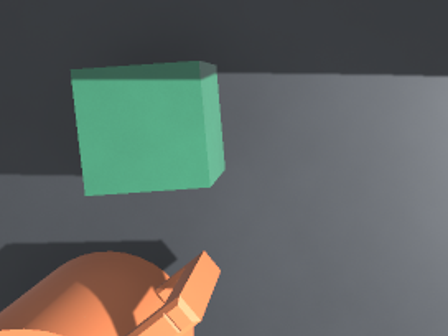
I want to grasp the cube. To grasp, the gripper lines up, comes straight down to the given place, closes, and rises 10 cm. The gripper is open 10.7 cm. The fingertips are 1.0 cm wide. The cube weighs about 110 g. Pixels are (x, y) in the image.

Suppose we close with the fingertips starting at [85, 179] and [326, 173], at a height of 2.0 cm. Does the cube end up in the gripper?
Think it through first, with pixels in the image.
Way in: clear.
The fingers overlap it by 2.9 cm from their tips.
They meet a corner or a slope.
That's too steep for friction to hold.
Answer: No.
